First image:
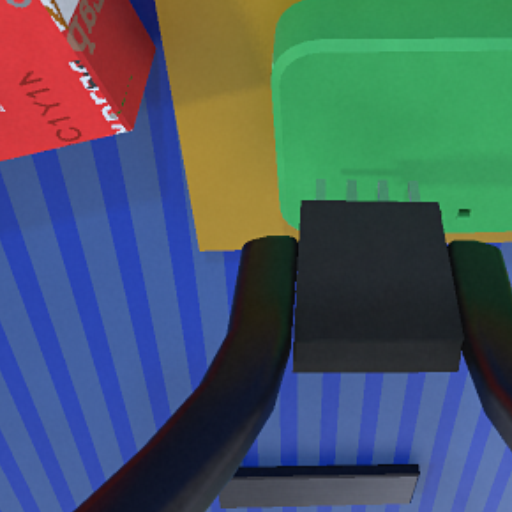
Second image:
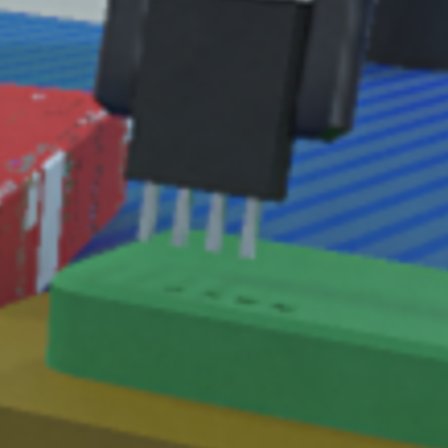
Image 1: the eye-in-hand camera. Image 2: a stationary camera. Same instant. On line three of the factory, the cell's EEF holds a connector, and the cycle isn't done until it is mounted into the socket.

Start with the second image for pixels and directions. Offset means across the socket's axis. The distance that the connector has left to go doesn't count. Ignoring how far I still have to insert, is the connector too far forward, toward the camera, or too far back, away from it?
It's too far back.

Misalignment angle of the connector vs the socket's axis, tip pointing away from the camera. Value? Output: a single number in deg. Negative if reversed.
-8.6

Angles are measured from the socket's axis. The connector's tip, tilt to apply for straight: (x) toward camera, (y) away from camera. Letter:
y

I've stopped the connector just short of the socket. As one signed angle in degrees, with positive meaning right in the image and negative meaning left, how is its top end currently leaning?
3.4°

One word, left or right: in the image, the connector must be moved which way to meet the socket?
right

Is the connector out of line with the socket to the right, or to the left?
left
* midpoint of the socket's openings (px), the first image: (422, 215)
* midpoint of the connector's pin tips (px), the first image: (366, 183)
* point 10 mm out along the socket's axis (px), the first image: (428, 262)
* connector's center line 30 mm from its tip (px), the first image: (376, 331)
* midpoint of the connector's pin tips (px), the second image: (195, 248)
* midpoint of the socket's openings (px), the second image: (229, 297)
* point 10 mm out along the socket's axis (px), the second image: (235, 220)
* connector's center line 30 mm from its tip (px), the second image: (228, 22)
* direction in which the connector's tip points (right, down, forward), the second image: [-0.13, 0.98, 0.14]
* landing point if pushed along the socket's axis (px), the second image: (193, 269)
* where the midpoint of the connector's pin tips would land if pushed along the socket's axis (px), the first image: (366, 170)

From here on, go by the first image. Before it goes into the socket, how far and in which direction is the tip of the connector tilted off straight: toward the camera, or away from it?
9.2° away from the camera
